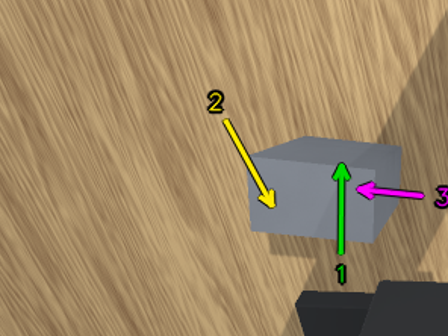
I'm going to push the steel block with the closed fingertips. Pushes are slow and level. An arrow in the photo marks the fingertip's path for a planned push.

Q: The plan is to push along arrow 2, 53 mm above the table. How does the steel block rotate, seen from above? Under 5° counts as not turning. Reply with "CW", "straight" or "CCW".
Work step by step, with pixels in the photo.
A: The push goes from (226, 121) to (271, 205).
In the photo, it goes mostly down.
The center of mass is at (335, 183). Projected to the push's height, it's at (323, 192).
The push's line passes left of the center of mass.
Pushing down, left of the center of mass, turns it counterclockwise.
Answer: CCW
